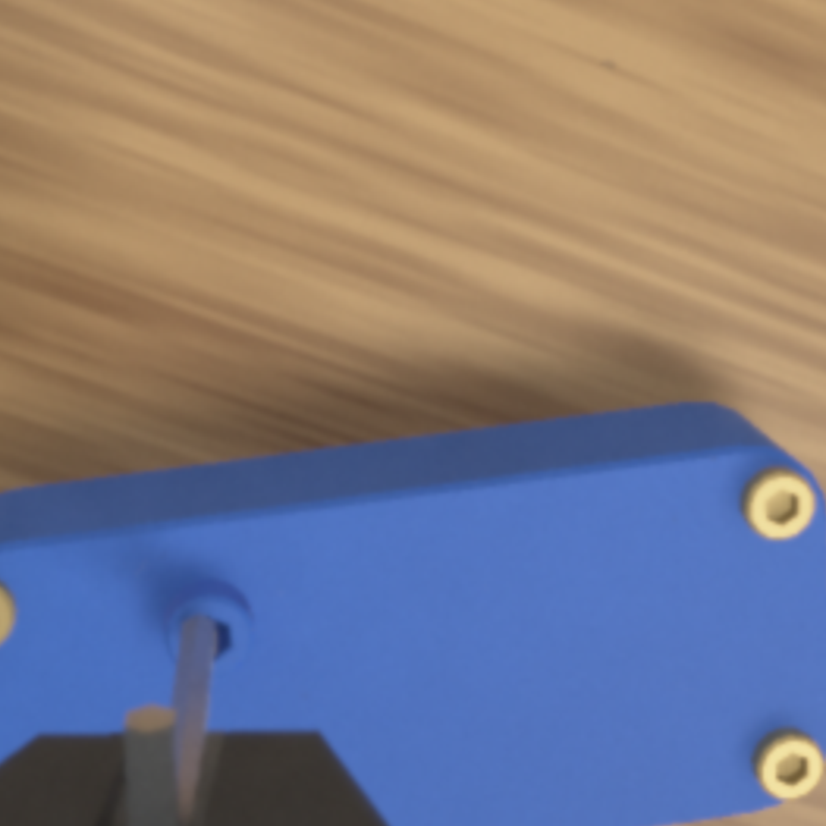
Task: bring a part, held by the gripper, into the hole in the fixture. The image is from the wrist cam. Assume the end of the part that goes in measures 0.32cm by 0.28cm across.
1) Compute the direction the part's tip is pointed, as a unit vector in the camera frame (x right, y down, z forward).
[-0.04, -0.20, 0.98]
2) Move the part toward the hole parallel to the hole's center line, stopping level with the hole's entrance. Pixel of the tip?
[199, 628]
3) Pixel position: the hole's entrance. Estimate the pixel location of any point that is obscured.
[209, 639]
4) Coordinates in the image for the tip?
[199, 629]
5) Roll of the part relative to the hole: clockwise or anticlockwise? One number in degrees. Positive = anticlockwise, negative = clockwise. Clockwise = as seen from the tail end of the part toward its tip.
-4
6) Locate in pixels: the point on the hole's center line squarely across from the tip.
[210, 640]
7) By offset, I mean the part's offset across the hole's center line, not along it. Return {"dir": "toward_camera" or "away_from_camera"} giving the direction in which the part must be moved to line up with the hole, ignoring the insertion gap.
{"dir": "away_from_camera"}
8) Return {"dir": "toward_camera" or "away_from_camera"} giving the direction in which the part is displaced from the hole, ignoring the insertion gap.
{"dir": "toward_camera"}
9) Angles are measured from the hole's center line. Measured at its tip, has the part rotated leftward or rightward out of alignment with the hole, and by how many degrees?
Rightward, 5°
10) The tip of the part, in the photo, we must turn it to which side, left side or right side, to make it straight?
left
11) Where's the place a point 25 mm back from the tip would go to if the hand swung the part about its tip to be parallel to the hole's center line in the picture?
[209, 781]
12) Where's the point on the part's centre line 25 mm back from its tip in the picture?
[180, 785]
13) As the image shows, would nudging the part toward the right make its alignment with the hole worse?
No
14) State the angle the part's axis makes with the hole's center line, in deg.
5°
